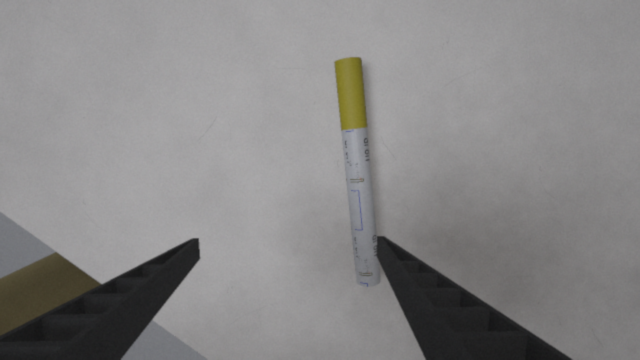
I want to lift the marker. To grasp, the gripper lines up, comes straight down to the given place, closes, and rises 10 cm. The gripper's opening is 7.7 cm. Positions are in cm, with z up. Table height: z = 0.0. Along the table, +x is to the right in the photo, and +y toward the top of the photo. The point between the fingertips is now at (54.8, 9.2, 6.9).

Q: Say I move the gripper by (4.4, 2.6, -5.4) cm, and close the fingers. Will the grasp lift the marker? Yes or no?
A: No
